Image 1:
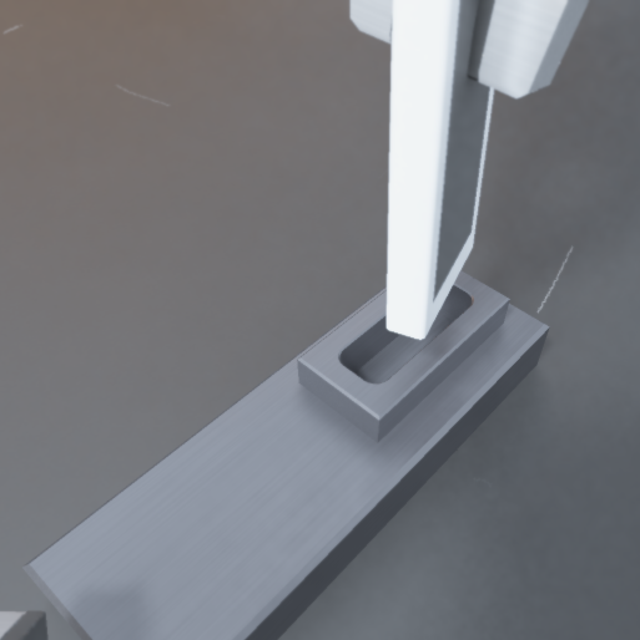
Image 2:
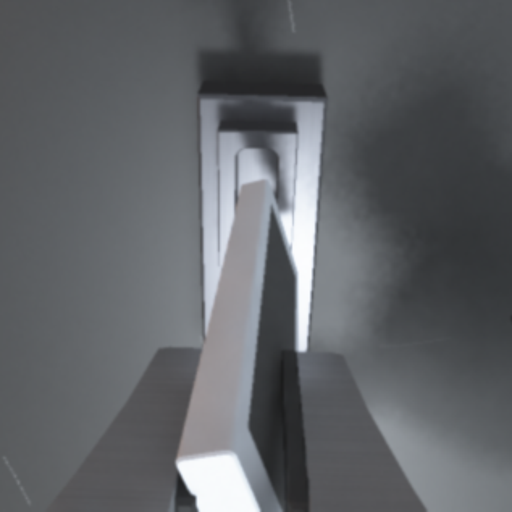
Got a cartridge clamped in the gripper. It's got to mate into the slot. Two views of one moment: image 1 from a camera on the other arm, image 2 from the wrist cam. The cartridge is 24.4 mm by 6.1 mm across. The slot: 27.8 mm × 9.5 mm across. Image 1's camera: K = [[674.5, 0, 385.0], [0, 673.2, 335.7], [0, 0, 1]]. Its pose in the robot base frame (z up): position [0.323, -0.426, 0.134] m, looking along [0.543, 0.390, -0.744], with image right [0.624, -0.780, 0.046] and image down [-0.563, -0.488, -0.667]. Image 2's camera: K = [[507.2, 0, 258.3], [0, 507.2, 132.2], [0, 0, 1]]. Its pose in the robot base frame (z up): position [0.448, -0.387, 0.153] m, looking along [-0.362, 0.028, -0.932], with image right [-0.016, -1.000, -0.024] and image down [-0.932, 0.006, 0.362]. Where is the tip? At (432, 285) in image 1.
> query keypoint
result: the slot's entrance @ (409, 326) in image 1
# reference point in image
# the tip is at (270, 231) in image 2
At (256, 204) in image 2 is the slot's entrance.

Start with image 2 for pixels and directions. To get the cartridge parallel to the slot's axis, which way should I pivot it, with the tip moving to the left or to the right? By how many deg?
left, 3°

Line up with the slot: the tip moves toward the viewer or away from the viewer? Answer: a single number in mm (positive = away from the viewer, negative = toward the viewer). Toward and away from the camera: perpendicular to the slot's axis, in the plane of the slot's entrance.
+0.3

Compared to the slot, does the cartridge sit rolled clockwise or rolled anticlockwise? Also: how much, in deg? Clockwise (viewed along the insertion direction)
anticlockwise, 18°

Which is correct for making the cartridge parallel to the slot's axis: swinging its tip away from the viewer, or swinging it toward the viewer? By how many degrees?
0°

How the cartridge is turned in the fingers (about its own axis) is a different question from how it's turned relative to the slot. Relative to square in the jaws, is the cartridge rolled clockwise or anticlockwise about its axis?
anticlockwise

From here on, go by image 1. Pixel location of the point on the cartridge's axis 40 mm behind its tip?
(454, 25)

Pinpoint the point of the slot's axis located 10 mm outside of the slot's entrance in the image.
(413, 284)

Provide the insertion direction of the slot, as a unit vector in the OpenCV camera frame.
[-0.05, 0.67, 0.74]

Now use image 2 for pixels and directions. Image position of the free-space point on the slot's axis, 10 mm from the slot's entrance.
(254, 227)

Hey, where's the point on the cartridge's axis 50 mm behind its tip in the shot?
(249, 455)

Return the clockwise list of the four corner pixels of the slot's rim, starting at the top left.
(236, 148), (278, 149), (274, 255), (235, 253)

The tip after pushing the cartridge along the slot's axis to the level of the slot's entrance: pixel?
(270, 203)

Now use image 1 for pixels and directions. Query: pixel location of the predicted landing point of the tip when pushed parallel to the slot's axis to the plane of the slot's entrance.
(425, 335)
